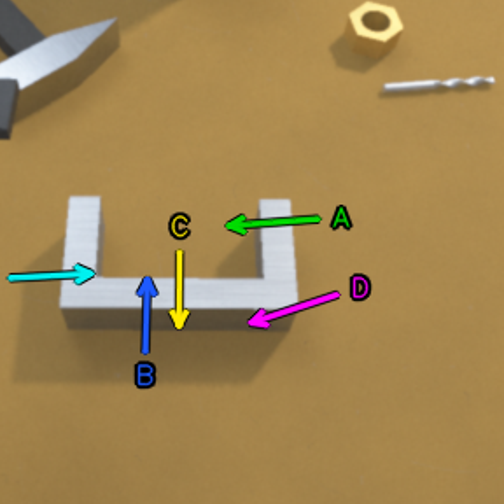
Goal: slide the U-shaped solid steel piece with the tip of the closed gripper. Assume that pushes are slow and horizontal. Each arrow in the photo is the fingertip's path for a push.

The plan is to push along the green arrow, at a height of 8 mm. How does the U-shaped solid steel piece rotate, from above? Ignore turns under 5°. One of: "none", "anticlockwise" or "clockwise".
anticlockwise
